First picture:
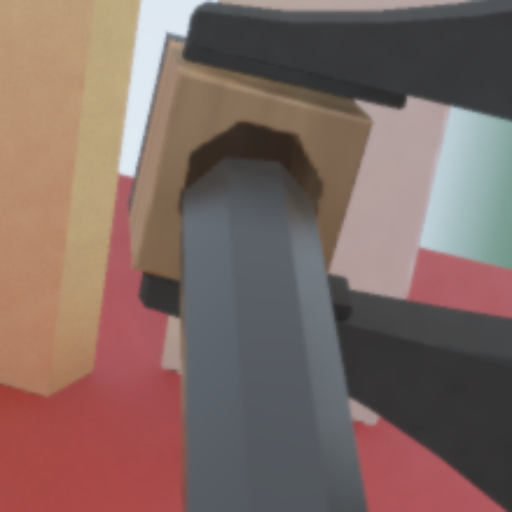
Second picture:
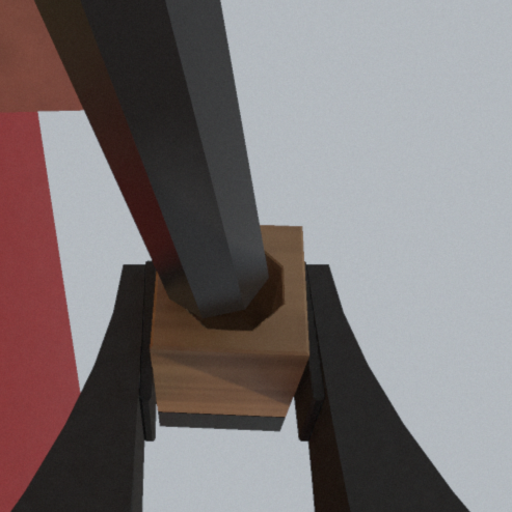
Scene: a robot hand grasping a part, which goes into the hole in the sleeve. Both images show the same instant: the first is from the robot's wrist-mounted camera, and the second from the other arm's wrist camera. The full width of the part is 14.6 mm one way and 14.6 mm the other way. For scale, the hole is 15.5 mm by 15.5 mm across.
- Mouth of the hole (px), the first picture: (251, 197)
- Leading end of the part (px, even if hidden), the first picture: (245, 218)
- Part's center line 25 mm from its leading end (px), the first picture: (254, 323)
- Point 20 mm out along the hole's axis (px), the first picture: (268, 240)
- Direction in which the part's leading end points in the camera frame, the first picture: [-0.02, -0.64, 0.77]
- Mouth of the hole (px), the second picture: (230, 283)
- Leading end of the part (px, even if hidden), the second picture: (216, 275)
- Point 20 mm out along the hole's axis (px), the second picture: (239, 198)
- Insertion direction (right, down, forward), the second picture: [0.00, 0.50, 0.87]
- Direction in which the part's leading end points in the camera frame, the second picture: [0.19, 0.49, 0.85]
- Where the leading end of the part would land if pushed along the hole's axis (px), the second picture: (216, 281)
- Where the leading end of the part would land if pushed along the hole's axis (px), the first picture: (244, 215)
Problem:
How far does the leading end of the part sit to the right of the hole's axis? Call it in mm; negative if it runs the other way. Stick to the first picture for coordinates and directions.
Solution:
-0.8
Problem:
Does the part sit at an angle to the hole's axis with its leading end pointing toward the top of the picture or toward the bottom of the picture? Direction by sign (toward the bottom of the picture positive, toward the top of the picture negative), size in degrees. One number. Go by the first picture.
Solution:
-11
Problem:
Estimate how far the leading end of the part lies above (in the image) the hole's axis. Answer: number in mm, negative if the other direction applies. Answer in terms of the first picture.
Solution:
-2.0
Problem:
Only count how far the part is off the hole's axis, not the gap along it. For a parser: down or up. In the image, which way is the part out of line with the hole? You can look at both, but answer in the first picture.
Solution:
down
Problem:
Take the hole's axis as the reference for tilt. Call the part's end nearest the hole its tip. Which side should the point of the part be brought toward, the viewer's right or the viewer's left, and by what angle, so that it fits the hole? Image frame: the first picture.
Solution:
The viewer's left, 3°
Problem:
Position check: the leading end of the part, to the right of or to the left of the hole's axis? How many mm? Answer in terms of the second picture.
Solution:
2.1 mm left
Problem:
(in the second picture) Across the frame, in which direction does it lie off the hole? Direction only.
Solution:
left
